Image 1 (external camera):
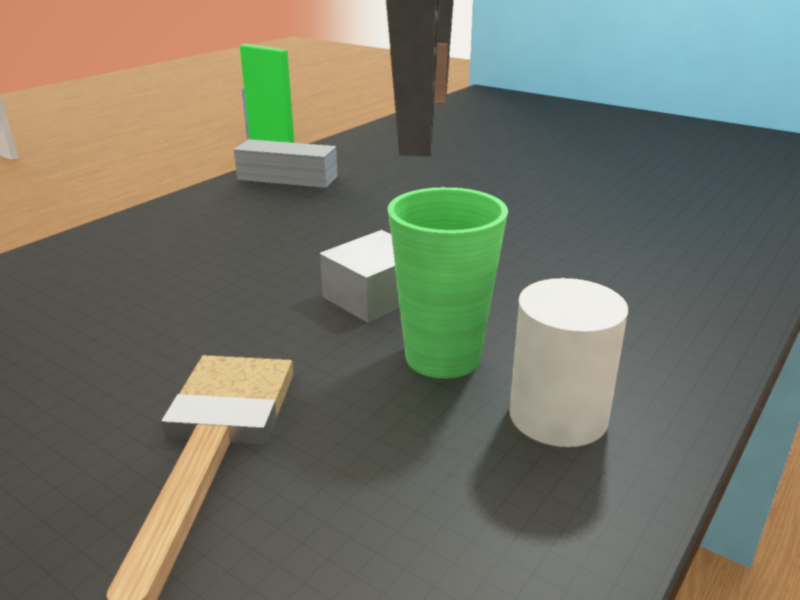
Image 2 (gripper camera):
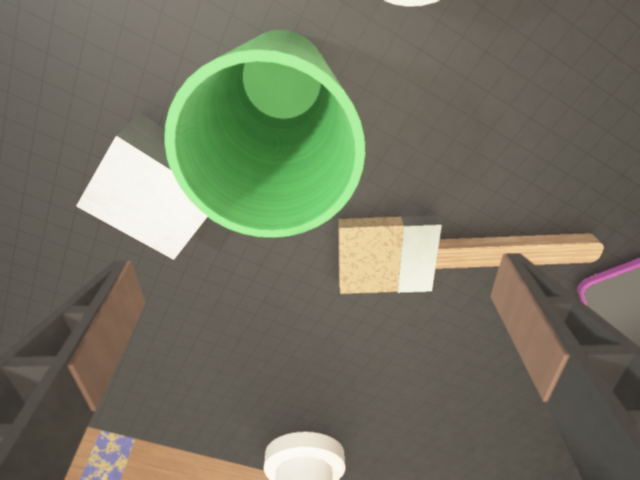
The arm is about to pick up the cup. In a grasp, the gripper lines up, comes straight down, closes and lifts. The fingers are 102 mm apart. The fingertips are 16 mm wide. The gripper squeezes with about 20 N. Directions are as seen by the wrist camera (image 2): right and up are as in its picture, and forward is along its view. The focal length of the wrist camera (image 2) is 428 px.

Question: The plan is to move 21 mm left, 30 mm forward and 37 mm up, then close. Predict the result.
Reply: The fingers miss it, and close on air.

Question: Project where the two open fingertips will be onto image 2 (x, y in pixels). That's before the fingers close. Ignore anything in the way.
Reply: [114, 170] and [401, 165]
